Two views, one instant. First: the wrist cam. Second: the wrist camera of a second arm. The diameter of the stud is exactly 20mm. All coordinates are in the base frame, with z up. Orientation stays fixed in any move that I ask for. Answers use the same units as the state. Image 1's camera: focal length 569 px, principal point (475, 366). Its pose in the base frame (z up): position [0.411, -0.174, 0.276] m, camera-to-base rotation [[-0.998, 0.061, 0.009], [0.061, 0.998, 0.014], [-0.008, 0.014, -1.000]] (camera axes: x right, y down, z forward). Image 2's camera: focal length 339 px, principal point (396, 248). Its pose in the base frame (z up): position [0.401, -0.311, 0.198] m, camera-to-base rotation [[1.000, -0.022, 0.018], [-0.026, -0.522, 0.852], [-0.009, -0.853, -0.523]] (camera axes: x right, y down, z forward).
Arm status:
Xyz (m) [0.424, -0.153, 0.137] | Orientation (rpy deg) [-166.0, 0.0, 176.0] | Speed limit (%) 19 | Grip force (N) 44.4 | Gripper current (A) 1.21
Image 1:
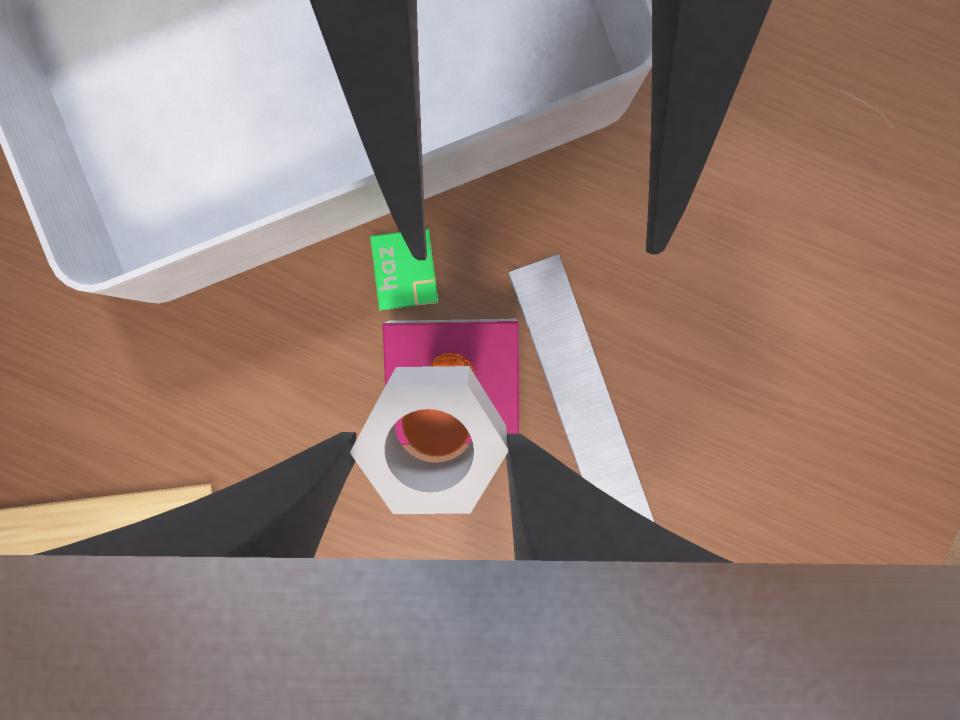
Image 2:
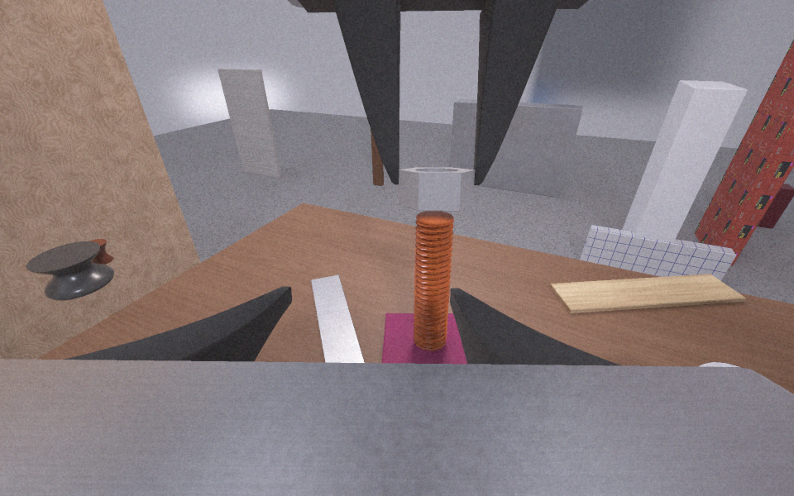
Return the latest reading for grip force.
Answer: 44.4 N
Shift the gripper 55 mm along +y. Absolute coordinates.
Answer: [0.424, -0.098, 0.137]
